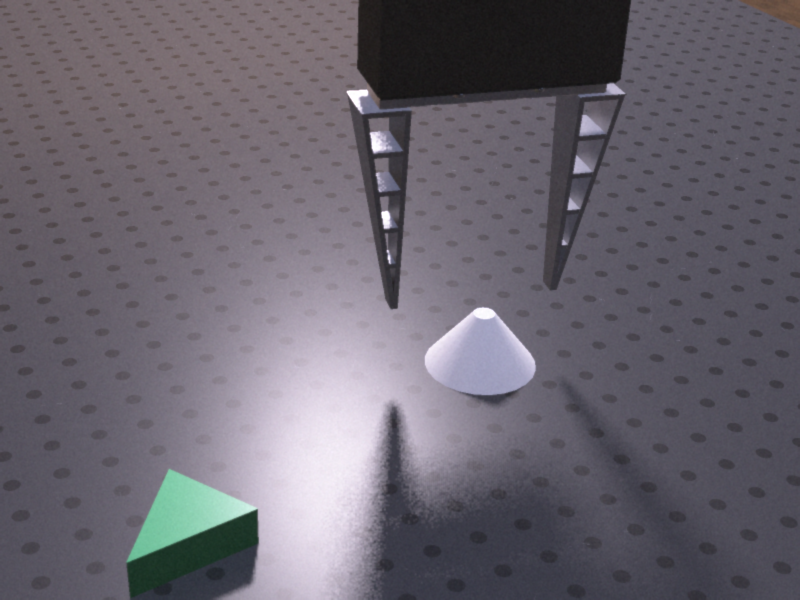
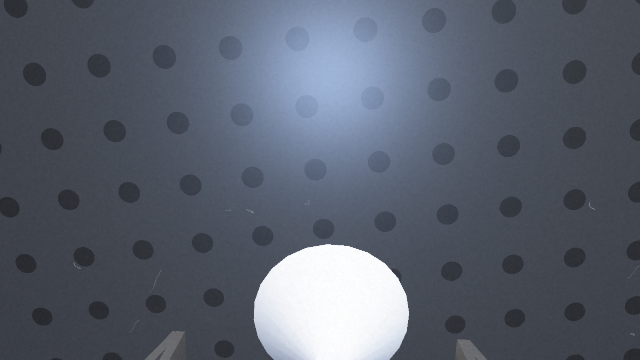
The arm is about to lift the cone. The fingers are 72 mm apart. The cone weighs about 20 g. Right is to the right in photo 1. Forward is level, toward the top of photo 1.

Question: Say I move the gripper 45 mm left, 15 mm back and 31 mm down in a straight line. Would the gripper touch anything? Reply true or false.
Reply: true
